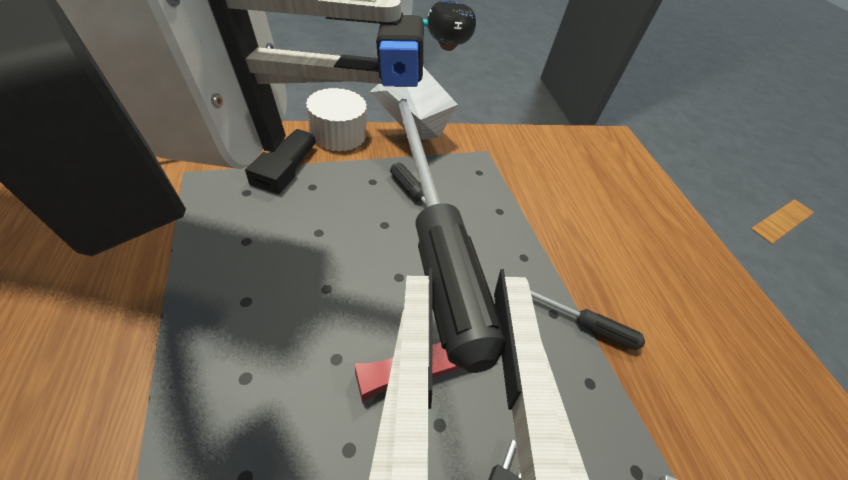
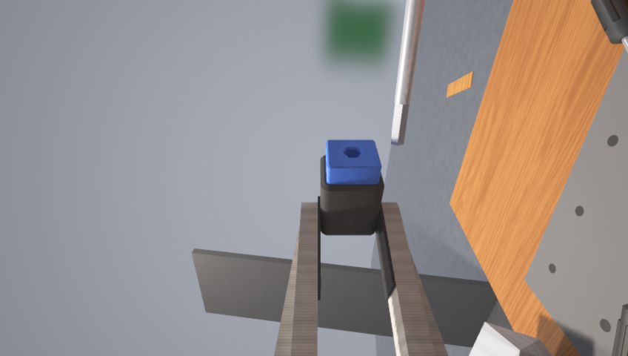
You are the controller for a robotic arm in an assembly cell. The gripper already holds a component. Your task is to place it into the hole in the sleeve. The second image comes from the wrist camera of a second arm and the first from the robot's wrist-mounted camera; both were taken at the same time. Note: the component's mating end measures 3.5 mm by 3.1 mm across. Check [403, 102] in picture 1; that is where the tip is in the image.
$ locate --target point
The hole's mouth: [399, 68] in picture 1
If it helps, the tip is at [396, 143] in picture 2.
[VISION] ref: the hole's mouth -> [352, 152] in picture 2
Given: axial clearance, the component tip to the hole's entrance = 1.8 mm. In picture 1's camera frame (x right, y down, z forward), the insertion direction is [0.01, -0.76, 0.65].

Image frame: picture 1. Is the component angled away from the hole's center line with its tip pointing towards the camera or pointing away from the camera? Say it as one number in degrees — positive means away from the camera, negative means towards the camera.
2
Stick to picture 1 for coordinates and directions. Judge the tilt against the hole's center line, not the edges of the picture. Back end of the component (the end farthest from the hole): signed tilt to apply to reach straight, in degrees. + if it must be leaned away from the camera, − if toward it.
2°
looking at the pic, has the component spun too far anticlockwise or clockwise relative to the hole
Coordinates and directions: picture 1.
anticlockwise
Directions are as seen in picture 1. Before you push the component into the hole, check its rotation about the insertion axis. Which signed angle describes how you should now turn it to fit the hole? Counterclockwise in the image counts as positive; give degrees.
-19°
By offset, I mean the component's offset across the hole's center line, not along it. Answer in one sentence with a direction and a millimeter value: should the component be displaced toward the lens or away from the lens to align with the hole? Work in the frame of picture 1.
It should be displaced 10.7 mm toward the lens.
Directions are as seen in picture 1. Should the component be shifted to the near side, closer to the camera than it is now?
Yes
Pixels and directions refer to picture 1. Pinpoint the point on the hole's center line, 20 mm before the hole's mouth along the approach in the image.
[395, 101]
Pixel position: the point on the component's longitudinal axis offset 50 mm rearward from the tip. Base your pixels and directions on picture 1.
[432, 202]
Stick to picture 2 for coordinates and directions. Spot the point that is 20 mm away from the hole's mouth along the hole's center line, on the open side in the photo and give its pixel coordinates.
[360, 70]
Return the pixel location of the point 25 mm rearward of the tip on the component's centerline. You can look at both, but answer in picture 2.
[412, 29]
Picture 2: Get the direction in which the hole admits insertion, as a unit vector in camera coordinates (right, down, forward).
[0.00, 0.77, 0.64]
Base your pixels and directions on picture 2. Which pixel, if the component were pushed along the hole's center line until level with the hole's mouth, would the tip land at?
[395, 149]
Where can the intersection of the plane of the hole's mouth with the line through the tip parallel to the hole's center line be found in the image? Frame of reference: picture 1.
[403, 99]
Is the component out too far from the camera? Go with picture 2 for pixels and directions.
Yes
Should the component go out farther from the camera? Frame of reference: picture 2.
No
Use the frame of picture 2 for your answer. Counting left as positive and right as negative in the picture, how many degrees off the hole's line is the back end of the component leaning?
3°
